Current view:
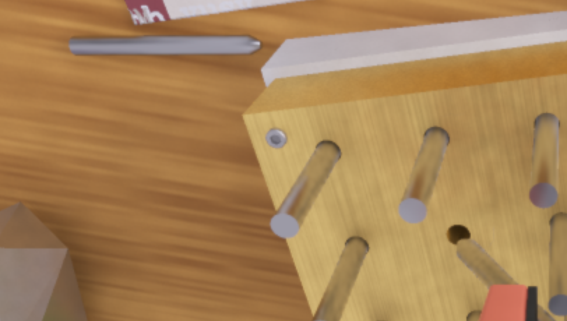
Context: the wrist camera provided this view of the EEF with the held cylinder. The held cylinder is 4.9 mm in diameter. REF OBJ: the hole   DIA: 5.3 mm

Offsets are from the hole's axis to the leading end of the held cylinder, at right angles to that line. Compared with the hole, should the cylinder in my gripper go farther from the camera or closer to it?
It should go farther from the camera.
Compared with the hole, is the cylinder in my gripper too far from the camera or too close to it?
It's too close to the camera.
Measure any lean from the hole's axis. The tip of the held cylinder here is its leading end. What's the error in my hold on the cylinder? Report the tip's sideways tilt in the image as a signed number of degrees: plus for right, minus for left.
-30°
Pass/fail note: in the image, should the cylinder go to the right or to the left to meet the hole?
To the left
